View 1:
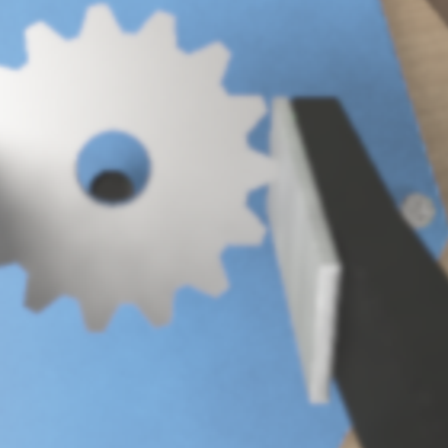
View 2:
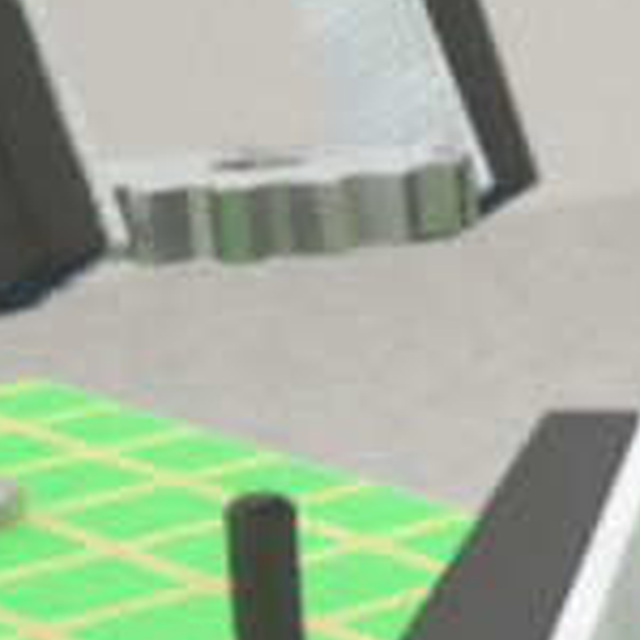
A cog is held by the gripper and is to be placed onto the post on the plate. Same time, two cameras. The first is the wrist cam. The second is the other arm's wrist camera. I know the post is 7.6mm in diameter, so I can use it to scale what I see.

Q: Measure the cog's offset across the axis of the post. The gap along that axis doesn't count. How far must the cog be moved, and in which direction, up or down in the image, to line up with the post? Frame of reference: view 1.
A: 4.1 mm down
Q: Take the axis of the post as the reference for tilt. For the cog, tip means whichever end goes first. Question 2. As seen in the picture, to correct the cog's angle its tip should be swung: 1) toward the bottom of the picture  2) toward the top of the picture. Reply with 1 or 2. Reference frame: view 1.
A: 1
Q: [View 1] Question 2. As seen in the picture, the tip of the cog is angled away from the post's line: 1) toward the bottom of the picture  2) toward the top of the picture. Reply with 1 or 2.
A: 2
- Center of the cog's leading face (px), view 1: (113, 165)
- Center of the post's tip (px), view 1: (111, 193)
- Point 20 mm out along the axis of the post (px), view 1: (112, 195)
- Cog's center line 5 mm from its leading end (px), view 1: (113, 167)
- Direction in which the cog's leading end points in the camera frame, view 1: [0.01, 0.03, 1.00]
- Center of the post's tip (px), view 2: (259, 496)
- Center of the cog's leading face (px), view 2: (264, 234)
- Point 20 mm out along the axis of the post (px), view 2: (245, 311)
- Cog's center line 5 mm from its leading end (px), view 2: (259, 185)
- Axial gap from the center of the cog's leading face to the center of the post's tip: 28.7 mm
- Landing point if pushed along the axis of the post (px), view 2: (283, 502)
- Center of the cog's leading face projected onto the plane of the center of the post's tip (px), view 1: (111, 166)
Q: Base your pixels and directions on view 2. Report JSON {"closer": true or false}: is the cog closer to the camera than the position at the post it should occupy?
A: {"closer": true}
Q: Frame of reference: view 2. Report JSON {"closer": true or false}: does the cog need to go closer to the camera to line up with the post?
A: {"closer": false}
